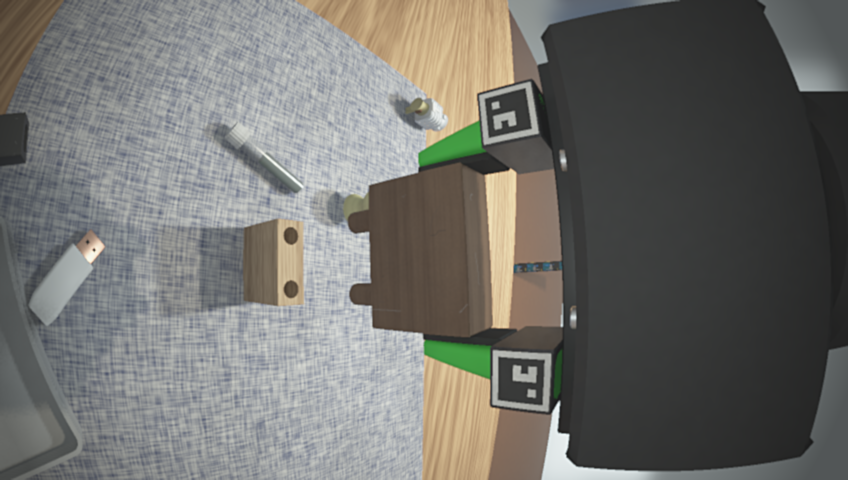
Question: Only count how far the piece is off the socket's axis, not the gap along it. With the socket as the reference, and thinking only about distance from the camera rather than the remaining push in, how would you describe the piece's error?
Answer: Closer to the camera than the target
